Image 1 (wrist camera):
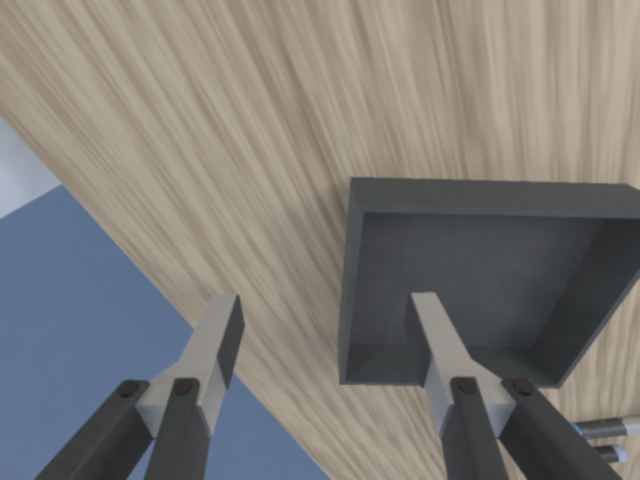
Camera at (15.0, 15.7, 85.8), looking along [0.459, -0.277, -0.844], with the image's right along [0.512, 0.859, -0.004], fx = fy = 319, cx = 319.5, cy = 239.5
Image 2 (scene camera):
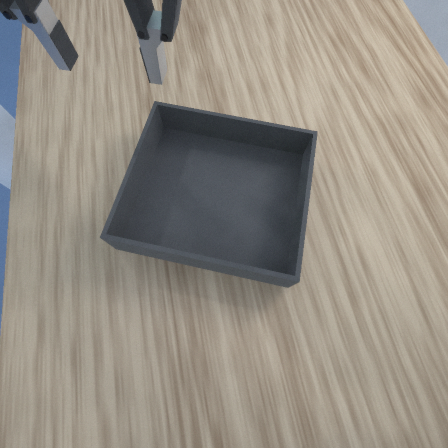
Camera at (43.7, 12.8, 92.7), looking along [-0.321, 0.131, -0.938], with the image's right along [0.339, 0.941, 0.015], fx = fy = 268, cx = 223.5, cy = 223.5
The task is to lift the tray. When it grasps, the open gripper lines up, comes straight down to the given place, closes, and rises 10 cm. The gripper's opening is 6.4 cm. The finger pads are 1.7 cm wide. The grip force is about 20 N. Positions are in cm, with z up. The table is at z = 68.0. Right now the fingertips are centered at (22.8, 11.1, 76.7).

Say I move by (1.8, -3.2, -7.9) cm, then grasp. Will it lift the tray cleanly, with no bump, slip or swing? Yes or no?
No
